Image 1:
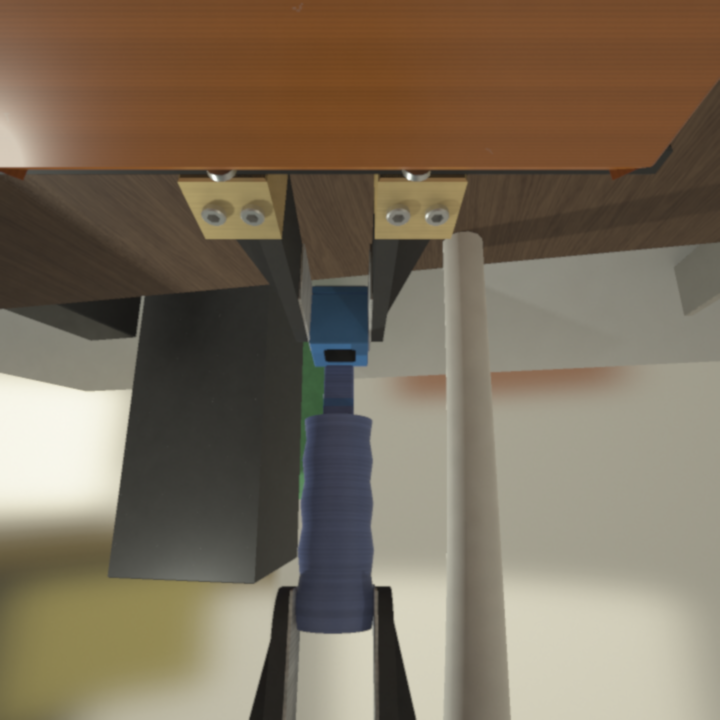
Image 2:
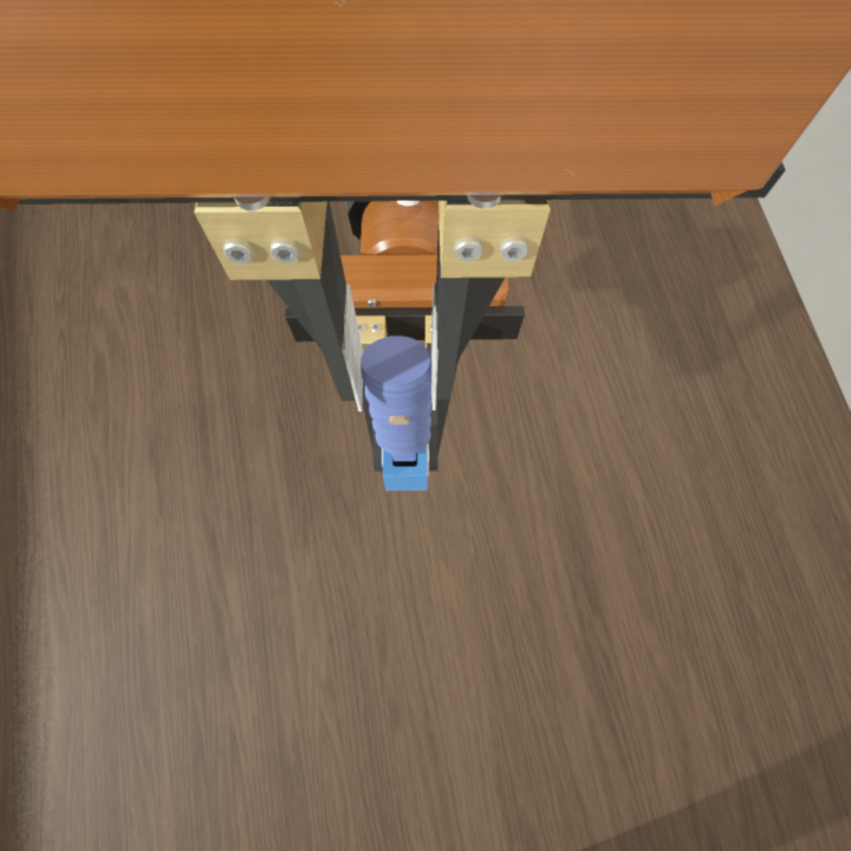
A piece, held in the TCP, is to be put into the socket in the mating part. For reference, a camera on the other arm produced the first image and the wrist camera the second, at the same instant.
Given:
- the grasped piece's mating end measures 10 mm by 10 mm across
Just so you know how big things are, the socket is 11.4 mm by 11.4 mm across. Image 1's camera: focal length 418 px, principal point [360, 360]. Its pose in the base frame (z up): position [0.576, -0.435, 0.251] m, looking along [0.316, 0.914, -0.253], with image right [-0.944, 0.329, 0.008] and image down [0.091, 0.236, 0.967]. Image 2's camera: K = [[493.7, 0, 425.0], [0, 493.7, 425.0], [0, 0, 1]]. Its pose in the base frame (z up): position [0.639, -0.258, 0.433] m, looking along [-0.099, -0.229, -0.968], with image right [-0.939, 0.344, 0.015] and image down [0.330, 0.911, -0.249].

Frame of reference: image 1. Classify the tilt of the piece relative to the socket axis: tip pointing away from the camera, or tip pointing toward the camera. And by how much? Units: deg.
0 degrees
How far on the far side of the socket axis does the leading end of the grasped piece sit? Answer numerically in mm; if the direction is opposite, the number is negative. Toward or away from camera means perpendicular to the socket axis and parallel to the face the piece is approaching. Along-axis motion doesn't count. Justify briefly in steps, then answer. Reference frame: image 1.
Image 1: tip at [339, 370], socket at [340, 356]
Image 2: tip at [404, 450], socket at [405, 455]
Let g be the gap along the axis, d the offset away from image 1's camera, and s the offset to the right in image 1
s ≈ 0.0 mm
In image 1 it looks 5.1 mm out along the axis: 0.91 g + 0.41 d = 5.1
In image 2 it looks 1.9 mm out along the axis: 0.35 g - 0.93 d - 0.13 s = 1.9
Solving: g = 5.6 mm, d = 0.1 mm
Final answer: 0.1
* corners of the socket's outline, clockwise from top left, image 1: [322, 349], [355, 349], [356, 362], [325, 362]
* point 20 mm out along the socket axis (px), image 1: [339, 409]
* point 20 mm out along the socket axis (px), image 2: [403, 438]
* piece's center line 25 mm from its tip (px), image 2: [402, 428]
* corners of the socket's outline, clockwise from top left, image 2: [392, 443], [417, 443], [417, 466], [392, 467]
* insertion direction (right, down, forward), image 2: [0.00, 0.40, 0.92]
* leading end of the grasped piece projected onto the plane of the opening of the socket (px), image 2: [405, 455]
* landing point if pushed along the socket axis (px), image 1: [340, 356]
